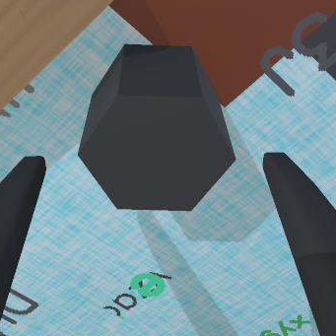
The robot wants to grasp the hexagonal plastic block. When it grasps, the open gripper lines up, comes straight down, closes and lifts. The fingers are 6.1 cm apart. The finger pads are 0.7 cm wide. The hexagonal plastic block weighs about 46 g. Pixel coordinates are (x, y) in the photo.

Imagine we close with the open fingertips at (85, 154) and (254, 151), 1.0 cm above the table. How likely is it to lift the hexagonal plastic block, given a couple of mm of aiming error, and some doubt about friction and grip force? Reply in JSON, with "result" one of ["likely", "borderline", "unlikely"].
{"result": "borderline"}
